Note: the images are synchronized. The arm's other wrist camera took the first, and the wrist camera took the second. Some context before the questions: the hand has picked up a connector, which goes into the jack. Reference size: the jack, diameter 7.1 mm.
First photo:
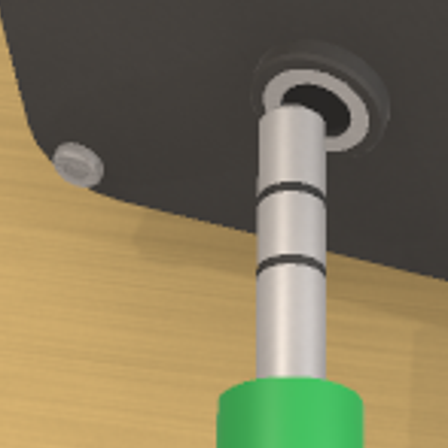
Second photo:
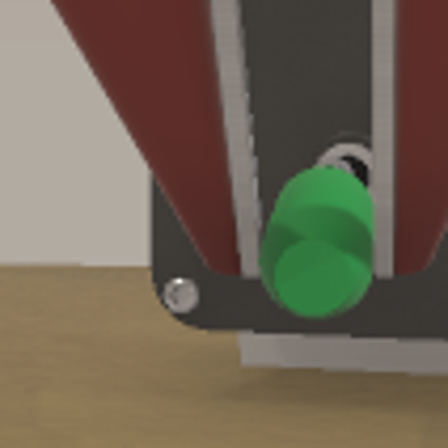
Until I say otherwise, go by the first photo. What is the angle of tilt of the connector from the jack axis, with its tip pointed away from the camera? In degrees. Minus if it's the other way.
-4
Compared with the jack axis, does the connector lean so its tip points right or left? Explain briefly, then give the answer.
Tip at (292, 117)
30 mm back along its center line: (290, 405)
If it were straight, that would be at (192, 369)
The difference has a component of 105.7 px right
At about 11.42 px/mm, that's 105.7 / 11.42 = 9.3 mm
Its rear end leans asin(9.3 / 30) = 18° that way, so its tip points left
Answer: Left
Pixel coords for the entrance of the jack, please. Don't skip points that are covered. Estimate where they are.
(316, 111)
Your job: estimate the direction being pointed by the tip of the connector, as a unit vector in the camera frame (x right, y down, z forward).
[0.00, -0.95, 0.30]
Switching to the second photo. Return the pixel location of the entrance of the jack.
(348, 178)
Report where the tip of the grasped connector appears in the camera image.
(332, 176)
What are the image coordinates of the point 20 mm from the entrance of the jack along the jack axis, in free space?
(303, 181)
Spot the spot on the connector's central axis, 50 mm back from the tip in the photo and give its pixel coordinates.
(318, 249)
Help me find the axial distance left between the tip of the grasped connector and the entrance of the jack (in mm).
1.7 mm
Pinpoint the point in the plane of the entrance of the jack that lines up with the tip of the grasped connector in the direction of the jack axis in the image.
(336, 176)
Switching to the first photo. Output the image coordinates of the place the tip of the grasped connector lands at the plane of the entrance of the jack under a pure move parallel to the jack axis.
(297, 105)
